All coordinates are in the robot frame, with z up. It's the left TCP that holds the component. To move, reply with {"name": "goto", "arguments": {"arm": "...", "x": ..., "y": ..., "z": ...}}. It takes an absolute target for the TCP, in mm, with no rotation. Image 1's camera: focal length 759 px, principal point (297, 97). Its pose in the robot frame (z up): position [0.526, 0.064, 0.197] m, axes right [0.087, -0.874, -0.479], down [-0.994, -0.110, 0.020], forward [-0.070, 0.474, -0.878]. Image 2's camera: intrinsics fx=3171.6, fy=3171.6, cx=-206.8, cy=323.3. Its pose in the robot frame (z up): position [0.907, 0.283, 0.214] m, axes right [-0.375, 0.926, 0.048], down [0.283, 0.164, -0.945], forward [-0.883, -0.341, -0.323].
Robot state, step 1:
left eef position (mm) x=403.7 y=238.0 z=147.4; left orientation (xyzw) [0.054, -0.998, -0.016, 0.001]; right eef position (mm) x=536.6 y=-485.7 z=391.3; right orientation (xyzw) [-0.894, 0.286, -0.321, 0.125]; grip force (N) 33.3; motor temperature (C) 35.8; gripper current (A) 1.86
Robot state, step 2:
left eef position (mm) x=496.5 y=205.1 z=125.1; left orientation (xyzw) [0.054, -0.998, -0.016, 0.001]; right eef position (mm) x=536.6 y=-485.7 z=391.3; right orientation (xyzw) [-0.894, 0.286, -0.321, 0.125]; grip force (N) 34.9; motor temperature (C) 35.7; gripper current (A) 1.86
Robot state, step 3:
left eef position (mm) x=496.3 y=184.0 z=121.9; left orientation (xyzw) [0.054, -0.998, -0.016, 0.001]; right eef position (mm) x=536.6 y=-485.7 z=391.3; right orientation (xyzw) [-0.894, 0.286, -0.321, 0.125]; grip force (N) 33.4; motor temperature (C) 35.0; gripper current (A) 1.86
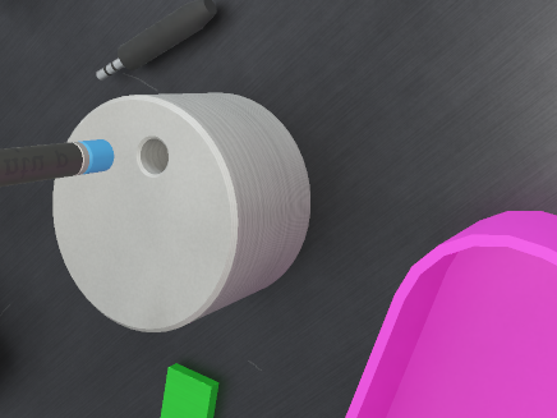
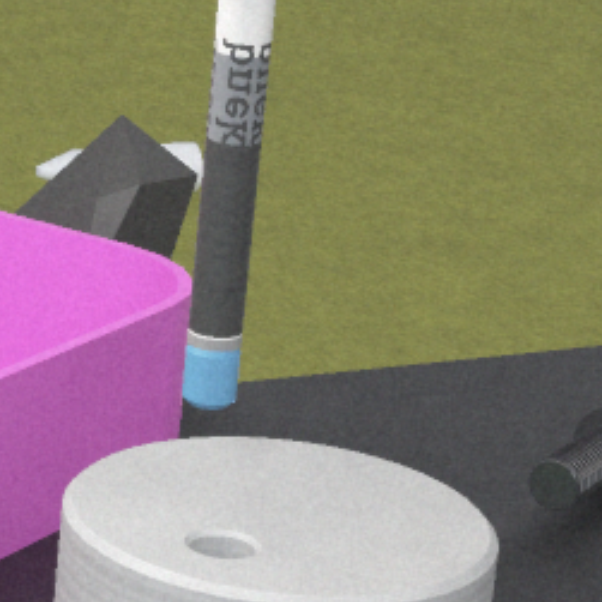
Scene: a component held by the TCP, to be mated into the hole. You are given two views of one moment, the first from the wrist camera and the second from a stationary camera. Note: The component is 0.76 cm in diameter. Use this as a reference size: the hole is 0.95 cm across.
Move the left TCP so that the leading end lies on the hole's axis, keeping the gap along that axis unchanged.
{"name": "goto", "arguments": {"arm": "left", "x": 493.4, "y": 187.4, "z": 121.9}}
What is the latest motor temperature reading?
35.0 C
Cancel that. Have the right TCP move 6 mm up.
{"name": "goto", "arguments": {"arm": "right", "x": 536.6, "y": -485.7, "z": 397.3}}
